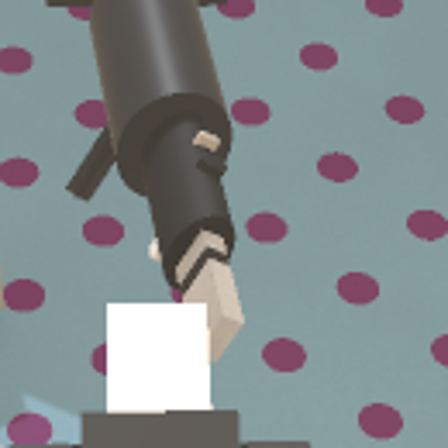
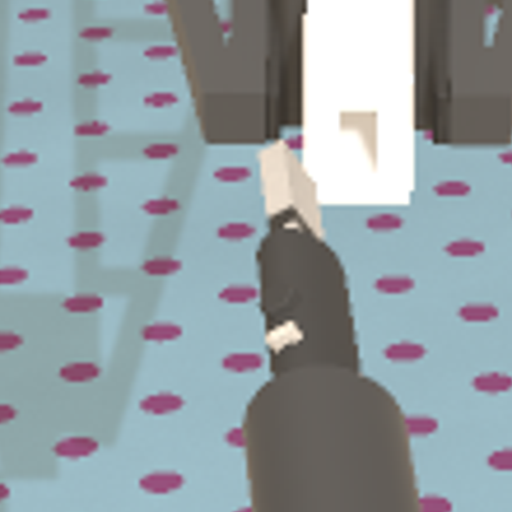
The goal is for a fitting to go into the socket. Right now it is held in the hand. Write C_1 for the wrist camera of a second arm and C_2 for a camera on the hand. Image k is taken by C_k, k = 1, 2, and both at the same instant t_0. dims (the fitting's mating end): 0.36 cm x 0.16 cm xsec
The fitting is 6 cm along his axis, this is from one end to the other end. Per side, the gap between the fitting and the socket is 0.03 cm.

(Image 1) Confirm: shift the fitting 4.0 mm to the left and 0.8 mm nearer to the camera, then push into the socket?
No. Swing the fitting's rear end 6° to the right and 5° nearer to the camera, pivoting on its tip. Twist it 31° clockwise, as seen from its rear end. Then make that move, and guide it straight in.
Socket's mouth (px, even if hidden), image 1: [157, 351]
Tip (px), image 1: [219, 339]
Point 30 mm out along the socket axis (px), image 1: [151, 69]
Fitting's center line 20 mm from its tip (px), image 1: [179, 169]
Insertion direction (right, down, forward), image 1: [0.02, 0.63, -0.77]
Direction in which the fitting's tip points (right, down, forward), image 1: [0.12, 0.55, -0.82]
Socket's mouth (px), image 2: [357, 141]
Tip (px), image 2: [286, 165]
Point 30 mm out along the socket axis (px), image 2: [356, 452]
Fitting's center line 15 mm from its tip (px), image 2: [311, 334]
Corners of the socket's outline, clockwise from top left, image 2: [339, 109], [377, 110], [376, 172], [339, 172]
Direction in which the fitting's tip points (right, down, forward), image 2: [-0.12, -0.64, 0.76]
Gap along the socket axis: 1.7 mm
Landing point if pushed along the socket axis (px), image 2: [287, 150]
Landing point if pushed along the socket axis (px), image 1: [220, 357]
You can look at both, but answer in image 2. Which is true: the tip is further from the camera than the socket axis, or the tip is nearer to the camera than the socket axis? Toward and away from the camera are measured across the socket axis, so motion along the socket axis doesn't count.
Further
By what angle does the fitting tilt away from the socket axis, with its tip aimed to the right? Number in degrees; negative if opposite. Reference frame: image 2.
-6
